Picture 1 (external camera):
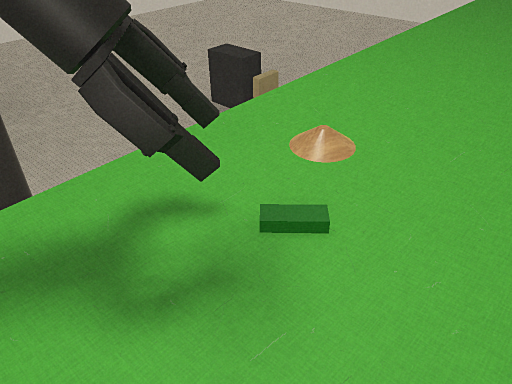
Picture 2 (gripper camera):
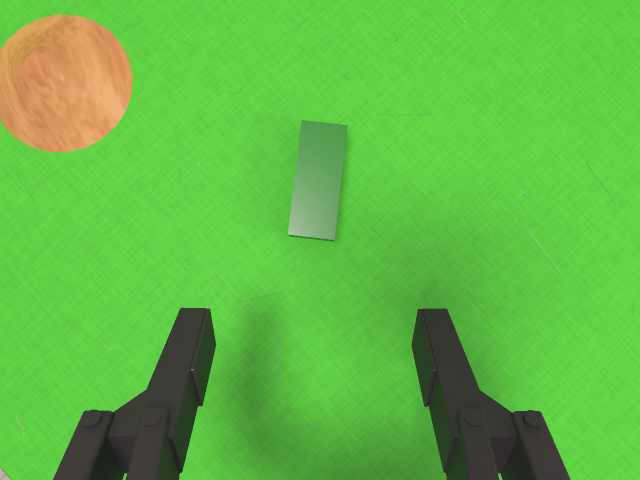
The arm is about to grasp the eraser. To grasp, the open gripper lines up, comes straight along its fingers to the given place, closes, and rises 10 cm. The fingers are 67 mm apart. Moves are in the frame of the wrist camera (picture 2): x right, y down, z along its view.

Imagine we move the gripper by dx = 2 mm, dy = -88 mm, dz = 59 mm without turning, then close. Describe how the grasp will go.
The fingers miss it, and close on air.

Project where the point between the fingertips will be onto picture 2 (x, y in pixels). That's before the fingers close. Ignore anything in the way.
(319, 111)

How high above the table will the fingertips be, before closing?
27 mm

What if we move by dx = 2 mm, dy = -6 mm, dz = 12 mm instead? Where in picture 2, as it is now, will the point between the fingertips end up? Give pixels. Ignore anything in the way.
(320, 305)

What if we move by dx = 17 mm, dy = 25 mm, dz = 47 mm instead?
(355, 364)
